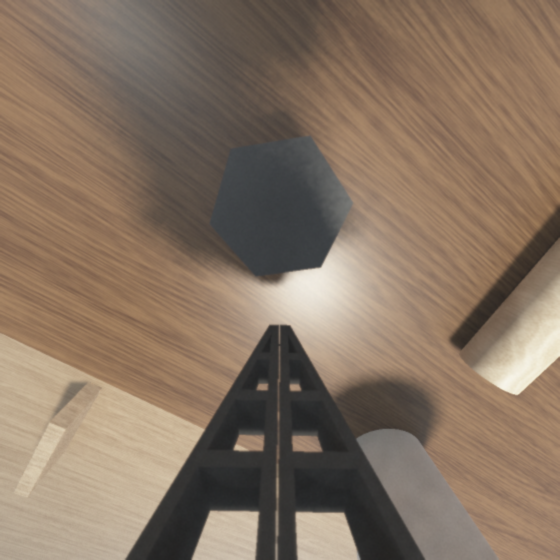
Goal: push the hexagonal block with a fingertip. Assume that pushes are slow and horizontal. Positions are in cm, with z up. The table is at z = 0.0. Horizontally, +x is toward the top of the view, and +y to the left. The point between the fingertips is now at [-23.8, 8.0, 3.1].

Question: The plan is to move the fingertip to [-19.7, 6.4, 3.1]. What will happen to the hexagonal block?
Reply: It slides, and turns counterclockwise by about 25° (seen from above).
